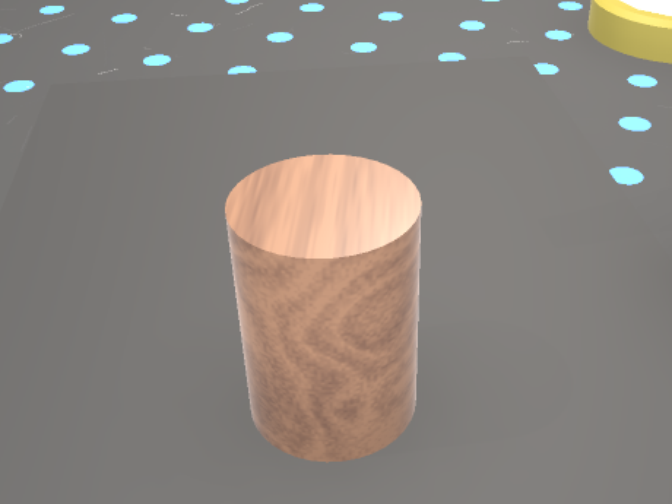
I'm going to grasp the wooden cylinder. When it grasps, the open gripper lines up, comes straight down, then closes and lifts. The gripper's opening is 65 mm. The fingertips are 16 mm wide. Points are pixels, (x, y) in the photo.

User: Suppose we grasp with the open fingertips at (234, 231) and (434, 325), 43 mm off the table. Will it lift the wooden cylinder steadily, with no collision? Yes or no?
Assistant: Yes
